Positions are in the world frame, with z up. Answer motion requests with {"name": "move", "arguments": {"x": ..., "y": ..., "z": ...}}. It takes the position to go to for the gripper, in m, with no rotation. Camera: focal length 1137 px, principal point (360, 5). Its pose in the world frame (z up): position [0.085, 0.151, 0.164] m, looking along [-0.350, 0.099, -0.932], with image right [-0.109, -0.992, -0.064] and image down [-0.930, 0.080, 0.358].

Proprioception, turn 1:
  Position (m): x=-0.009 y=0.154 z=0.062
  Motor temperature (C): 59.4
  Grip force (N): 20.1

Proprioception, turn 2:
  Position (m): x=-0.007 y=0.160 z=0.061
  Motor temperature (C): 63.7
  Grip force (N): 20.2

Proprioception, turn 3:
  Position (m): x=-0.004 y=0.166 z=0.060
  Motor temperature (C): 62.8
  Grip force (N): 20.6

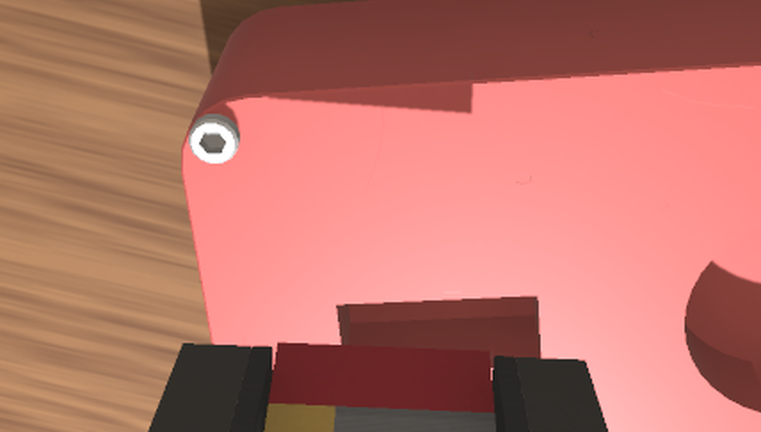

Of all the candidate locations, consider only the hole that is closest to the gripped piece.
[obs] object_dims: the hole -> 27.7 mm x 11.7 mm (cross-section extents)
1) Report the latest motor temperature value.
62.8 C

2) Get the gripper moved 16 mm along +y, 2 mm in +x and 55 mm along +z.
{"name": "move", "arguments": {"x": -0.002, "y": 0.182, "z": 0.115}}

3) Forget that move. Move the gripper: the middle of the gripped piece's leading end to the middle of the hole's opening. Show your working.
Now at x=-0.004 y=0.166 z=0.060
Move by x=-0.012 y=-0.006 z=-0.022
x: -0.004 - 0.012 = -0.016
y: 0.166 - 0.006 = 0.160
z: 0.060 - 0.022 = 0.038
Answer: {"name": "move", "arguments": {"x": -0.016, "y": 0.160, "z": 0.038}}

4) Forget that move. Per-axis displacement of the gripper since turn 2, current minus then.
x=0.003 y=0.006 z=-0.001
